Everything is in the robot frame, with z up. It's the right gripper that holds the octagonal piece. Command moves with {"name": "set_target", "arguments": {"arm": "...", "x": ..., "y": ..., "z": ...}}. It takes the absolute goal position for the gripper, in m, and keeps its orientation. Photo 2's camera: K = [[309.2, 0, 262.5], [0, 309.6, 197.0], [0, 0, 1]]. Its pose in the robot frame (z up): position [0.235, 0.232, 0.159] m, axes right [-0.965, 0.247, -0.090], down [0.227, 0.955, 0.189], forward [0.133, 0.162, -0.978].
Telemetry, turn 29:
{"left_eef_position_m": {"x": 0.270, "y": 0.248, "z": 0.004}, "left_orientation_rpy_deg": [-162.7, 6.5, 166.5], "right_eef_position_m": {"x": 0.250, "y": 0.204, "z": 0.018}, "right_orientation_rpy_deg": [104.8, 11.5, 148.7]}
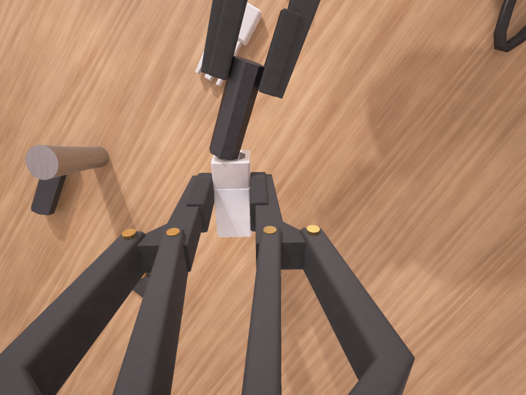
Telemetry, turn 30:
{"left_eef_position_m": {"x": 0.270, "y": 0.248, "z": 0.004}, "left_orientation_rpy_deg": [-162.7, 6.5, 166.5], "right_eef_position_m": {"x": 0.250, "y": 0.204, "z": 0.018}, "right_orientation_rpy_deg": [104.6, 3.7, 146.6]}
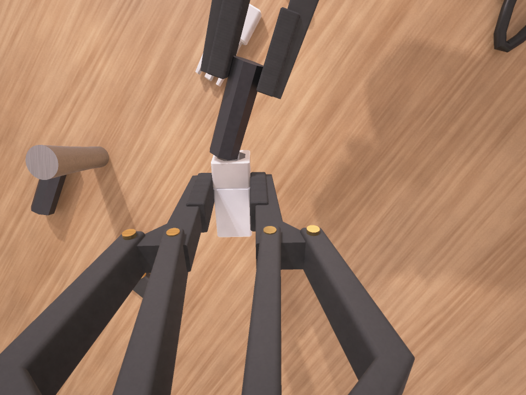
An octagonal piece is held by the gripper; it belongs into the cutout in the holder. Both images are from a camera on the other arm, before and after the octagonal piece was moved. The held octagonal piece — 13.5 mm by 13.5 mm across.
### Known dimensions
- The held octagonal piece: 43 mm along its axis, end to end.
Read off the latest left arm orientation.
[-162.7, 6.5, 166.5]
